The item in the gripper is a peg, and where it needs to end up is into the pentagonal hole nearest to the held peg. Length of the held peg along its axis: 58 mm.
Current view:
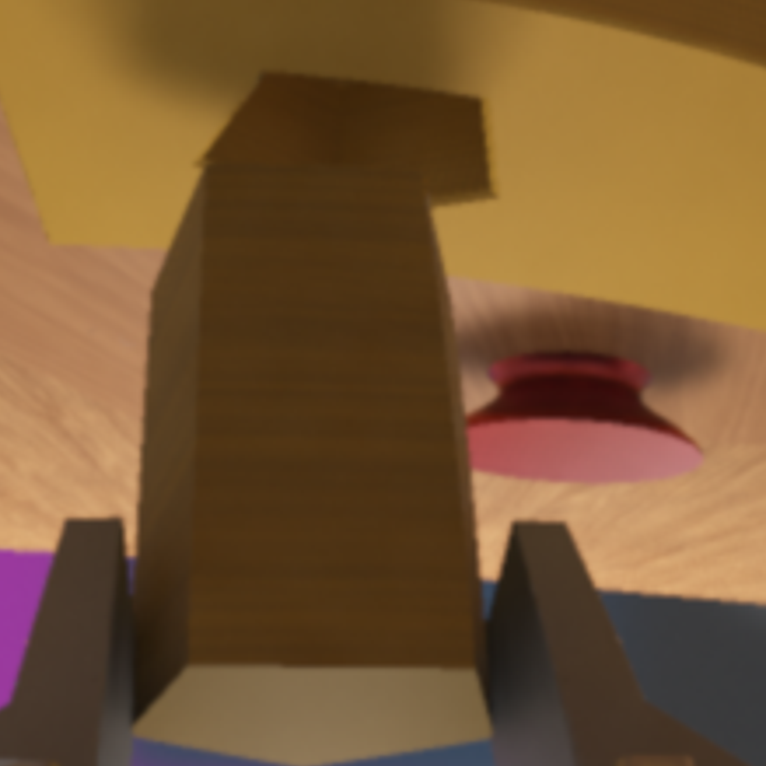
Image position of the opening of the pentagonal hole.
(355, 154)
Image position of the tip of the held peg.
(305, 260)
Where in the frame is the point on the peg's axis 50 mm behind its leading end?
(316, 647)
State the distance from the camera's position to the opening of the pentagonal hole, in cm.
13.4 cm
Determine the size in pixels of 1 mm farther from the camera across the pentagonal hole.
3.7
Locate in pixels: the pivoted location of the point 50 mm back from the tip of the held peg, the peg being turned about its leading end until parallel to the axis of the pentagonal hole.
(279, 671)
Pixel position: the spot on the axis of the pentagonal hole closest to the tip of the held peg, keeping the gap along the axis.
(351, 264)
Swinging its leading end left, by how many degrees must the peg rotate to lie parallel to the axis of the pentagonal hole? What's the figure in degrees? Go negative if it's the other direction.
-4
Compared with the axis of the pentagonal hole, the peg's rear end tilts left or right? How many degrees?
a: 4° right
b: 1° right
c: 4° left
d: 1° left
a
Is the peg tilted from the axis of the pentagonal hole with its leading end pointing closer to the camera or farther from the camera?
farther
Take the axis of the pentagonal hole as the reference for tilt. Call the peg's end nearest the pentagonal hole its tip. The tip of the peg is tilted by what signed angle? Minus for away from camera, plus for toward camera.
-18°
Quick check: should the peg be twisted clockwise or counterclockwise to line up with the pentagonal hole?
clockwise
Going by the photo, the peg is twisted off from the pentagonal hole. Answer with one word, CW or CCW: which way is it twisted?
CCW
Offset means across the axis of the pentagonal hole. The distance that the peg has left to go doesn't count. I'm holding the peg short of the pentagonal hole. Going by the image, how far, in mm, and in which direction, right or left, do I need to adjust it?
6 mm, right
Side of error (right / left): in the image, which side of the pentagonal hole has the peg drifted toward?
Left
